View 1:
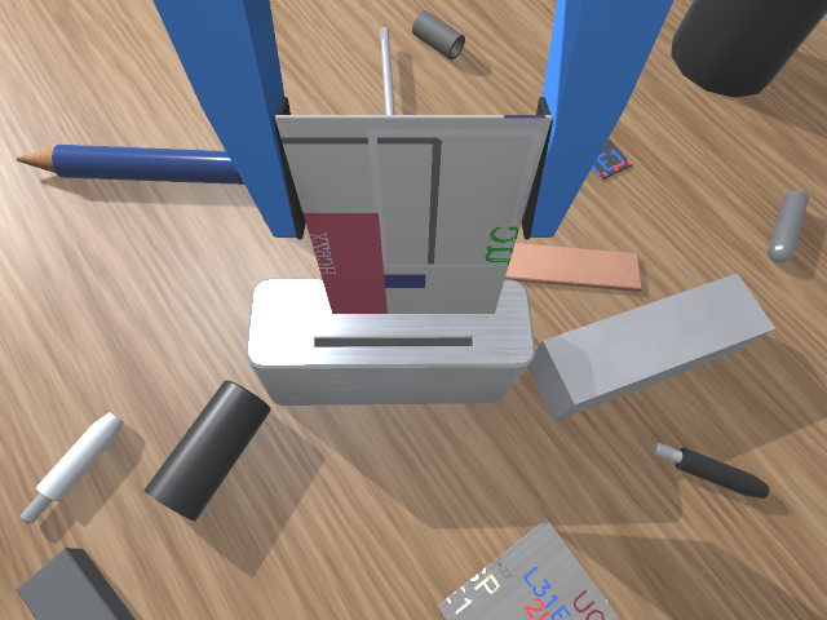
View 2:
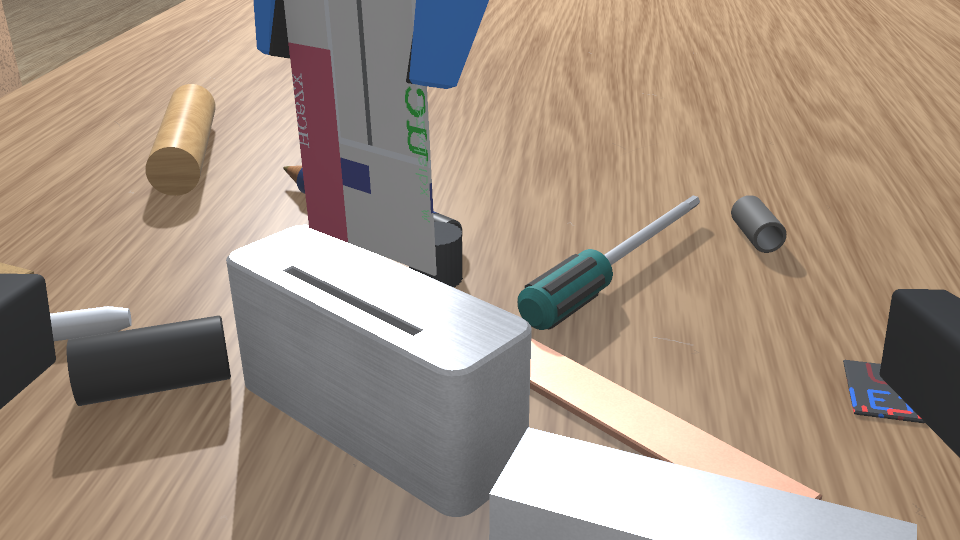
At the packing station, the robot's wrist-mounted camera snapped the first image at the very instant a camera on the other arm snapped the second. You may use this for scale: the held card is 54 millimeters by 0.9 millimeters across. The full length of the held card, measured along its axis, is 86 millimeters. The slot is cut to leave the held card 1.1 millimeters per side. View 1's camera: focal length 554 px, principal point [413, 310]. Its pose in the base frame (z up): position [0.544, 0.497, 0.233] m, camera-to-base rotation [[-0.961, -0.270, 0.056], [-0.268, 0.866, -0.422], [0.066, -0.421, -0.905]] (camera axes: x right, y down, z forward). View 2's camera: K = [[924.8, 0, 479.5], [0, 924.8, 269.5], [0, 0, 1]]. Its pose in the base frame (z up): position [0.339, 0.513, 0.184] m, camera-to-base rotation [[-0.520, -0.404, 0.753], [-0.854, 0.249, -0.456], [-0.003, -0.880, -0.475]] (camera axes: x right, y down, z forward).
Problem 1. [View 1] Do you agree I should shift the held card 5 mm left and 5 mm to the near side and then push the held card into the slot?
No. Swing the held card's upper end 4° right, pivoting on its tip. Then make that move, and push it straight in.

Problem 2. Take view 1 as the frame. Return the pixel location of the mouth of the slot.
[394, 341]

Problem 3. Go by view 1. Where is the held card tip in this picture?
[413, 312]

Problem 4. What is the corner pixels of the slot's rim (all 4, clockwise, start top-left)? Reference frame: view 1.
[315, 337], [472, 337], [473, 345], [315, 346]

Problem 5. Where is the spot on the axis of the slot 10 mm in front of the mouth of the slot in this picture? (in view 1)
[396, 330]

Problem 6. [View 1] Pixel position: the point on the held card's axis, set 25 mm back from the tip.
[413, 274]

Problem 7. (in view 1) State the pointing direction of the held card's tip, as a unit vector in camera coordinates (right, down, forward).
[0.00, 0.45, 0.89]

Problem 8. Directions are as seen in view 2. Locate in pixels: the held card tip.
[368, 250]

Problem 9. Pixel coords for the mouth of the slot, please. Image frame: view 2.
[349, 298]

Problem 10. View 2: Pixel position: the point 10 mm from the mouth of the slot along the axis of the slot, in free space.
[346, 268]

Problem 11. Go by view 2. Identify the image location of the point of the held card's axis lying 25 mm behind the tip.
[361, 165]

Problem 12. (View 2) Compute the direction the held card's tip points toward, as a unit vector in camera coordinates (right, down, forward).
[0.03, 0.91, 0.41]

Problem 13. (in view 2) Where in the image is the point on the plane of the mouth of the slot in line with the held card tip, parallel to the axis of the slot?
[372, 299]

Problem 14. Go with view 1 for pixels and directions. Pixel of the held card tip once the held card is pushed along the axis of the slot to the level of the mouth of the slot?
[410, 331]

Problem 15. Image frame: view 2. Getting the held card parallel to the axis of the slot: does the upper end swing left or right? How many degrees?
1° right
